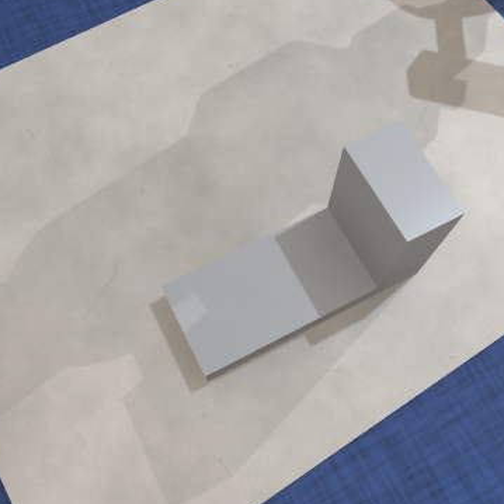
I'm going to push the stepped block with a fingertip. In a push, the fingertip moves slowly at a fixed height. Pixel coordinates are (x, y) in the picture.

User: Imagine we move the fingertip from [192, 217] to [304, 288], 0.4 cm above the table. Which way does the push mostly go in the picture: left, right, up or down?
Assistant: right

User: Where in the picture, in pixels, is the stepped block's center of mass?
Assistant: [336, 248]

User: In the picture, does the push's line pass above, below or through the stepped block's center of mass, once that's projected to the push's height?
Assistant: Below it

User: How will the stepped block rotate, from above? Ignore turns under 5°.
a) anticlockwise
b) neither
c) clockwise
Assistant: a
